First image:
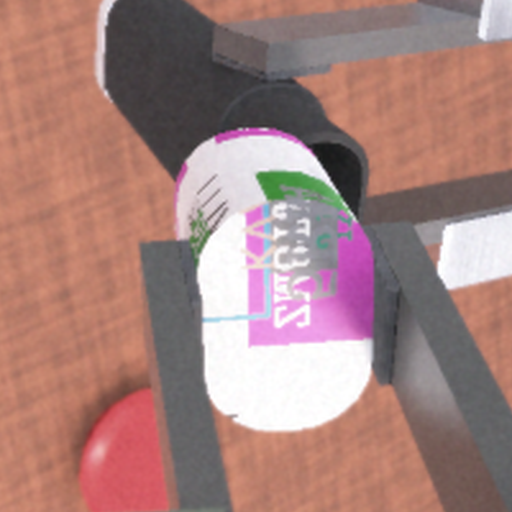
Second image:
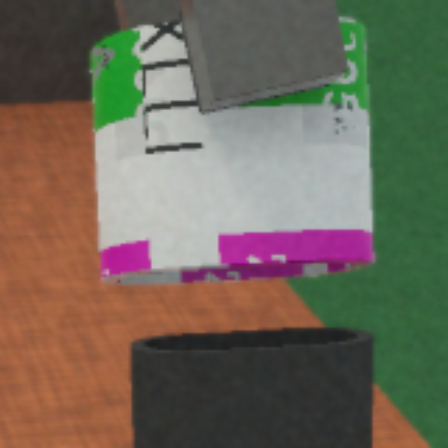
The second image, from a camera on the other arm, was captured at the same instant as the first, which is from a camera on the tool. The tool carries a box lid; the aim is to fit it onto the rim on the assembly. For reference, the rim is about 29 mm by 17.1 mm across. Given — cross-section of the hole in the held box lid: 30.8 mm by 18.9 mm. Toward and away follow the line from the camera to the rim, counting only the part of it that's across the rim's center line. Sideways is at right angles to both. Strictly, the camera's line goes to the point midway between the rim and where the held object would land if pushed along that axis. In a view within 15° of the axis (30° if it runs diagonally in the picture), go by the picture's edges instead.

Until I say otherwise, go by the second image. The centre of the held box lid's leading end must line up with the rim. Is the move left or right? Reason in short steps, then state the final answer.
Leading end at (235, 274), rim at (249, 339)
Gap along the axis ≈ 6.8 mm
Pushed straight on, it lands at (235, 325)
Its miss has a component of 13.8 px left
Scale that way ≈ 8.04 px/mm
Offset = 13.8 / 8.04 = 1.7 mm
So: Right
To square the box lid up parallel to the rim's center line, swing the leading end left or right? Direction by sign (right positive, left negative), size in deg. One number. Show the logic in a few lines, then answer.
Leading end at (235, 274)
20 mm back along its center line: (228, 119)
If it were straight, that would be at (233, 116)
The difference has a component of 4.7 px left
At about 7.94 px/mm, that's 4.7 / 7.94 = 0.6 mm
Its back end leans asin(0.6 / 20) = 2° that way, so its leading end points right
So: -2
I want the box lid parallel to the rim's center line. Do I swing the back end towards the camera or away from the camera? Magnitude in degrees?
10° towards
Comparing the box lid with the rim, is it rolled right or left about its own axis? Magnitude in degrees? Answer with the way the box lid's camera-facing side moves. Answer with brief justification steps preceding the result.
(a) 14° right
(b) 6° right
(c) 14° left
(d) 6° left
Across its leading end, its midline runs from (103, 280) to (365, 267)
Matched to the rim, that would run from (101, 282) to (370, 266)
So it's rolled about 6° right
So: b
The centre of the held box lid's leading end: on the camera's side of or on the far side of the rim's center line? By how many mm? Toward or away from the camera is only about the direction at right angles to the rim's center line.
13.5 mm to the far side
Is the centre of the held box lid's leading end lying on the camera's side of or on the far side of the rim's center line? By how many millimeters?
13.5 mm to the far side
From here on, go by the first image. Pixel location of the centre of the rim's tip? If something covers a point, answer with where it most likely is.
(314, 215)
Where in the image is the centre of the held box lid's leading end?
(249, 232)
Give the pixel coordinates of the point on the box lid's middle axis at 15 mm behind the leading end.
(266, 272)
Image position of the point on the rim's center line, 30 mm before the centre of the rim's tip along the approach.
(396, 296)
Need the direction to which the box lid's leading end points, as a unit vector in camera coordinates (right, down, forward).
[0.06, -0.37, 0.93]
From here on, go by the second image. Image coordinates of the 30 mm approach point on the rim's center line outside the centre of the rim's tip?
(247, 82)
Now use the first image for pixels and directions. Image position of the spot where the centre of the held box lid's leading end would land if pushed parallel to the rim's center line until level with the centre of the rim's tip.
(235, 216)
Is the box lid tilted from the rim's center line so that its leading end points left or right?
Right
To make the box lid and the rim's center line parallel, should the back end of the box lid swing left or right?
Right
